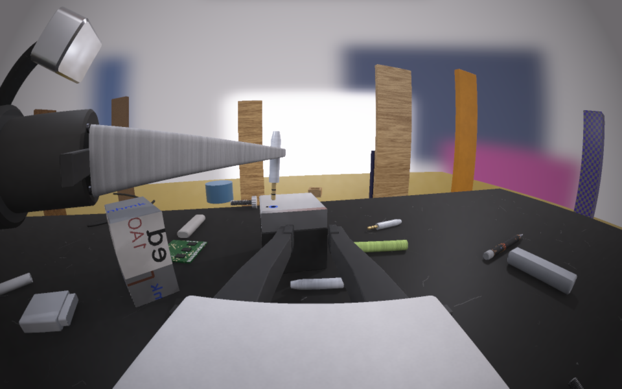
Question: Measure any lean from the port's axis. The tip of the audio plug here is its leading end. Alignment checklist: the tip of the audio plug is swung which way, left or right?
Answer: left
